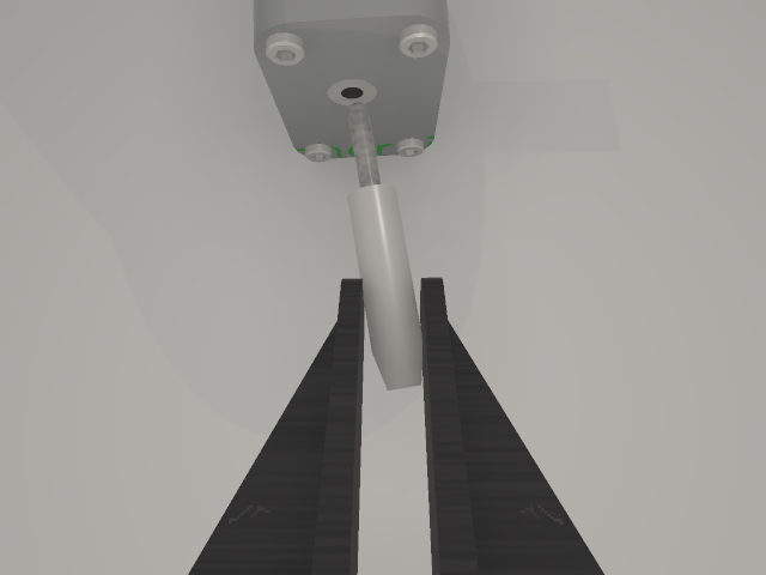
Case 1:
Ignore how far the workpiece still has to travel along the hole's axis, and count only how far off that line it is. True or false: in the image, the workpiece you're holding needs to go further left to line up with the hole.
True
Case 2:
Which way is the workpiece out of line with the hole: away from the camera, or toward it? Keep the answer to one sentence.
It is out of line away from the camera.
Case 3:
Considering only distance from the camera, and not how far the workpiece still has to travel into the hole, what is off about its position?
It is too far from the camera
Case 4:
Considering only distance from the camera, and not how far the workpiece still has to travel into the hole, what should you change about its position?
Move it closer to the camera
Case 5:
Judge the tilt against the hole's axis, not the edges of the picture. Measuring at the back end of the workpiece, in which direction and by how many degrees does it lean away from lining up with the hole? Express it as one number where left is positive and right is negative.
-7°
